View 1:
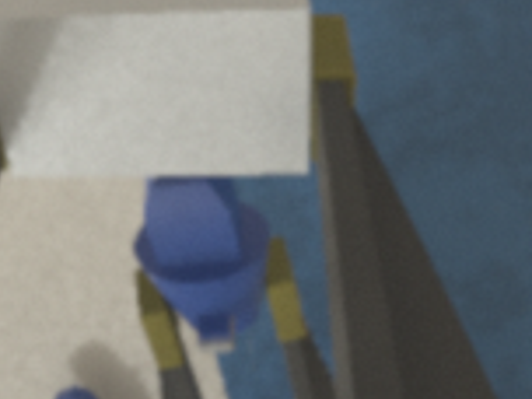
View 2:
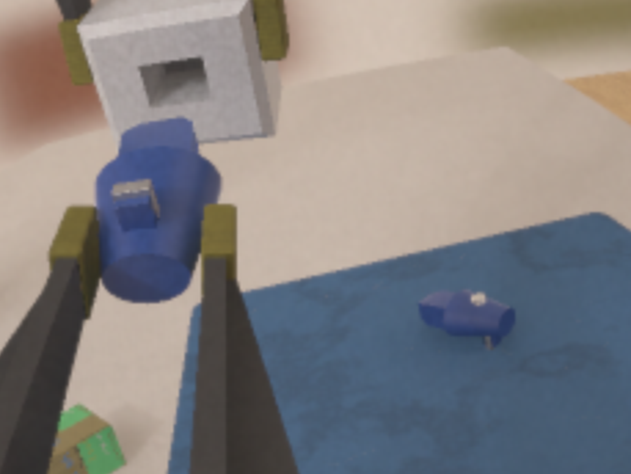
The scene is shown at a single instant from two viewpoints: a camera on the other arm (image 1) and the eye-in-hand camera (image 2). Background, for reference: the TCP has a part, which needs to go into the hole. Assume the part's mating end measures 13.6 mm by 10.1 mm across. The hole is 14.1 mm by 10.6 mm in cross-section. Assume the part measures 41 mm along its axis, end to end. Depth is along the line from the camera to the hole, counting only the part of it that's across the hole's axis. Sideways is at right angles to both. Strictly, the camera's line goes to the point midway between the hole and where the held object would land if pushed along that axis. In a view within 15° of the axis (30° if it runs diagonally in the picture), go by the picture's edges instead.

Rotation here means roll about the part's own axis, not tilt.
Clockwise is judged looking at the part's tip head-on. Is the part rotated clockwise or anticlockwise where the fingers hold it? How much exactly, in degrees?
9° clockwise

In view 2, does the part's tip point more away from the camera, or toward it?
away
